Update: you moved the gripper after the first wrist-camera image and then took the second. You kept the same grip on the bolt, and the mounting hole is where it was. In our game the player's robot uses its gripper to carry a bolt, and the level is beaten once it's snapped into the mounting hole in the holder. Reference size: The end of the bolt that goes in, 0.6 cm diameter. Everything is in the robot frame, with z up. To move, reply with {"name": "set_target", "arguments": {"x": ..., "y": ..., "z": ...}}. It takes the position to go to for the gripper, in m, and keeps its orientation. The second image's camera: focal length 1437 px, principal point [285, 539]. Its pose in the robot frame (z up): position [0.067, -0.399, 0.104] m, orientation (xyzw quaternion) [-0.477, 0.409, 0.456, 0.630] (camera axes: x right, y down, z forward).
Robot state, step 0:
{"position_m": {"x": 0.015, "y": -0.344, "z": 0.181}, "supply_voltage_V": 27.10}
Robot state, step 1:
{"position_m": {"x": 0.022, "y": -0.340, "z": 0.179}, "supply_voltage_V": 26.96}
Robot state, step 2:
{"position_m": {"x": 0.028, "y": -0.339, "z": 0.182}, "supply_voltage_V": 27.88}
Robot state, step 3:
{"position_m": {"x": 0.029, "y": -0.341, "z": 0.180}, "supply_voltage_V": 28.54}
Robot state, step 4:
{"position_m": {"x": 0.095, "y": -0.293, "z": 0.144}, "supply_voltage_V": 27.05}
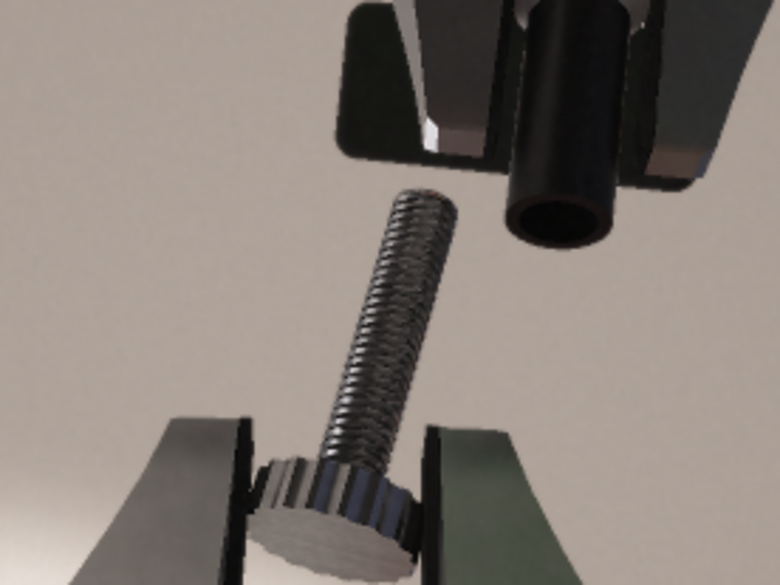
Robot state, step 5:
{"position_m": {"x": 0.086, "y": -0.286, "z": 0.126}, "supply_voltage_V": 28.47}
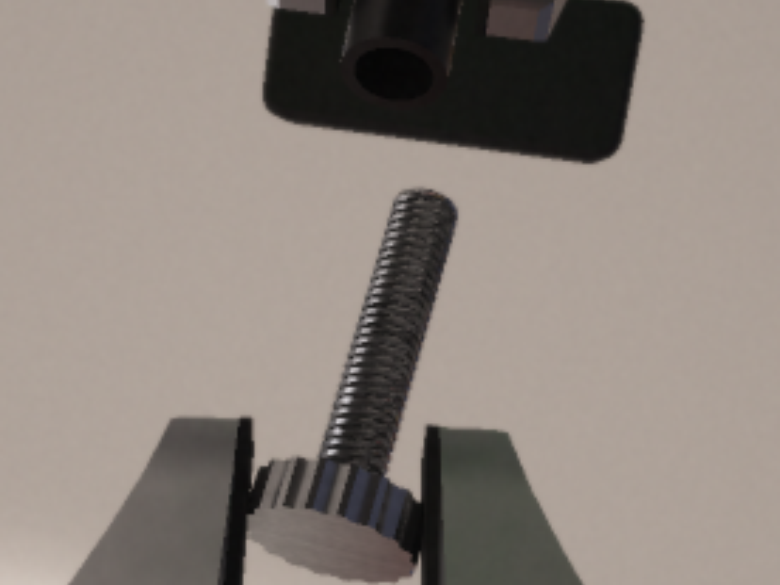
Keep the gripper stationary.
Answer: {"name": "set_target", "arguments": {"x": 0.086, "y": -0.286, "z": 0.126}}
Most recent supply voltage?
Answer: 28.47 V
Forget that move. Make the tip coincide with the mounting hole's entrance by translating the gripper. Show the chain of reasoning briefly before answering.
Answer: Now at {"x": 0.086, "y": -0.286, "z": 0.126}
Move by {"x": 0.011, "y": -0.002, "z": 0.005}
x: 0.086 + 0.011 = 0.097
y: -0.286 - 0.002 = -0.288
z: 0.126 + 0.005 = 0.131
Answer: {"name": "set_target", "arguments": {"x": 0.097, "y": -0.288, "z": 0.131}}
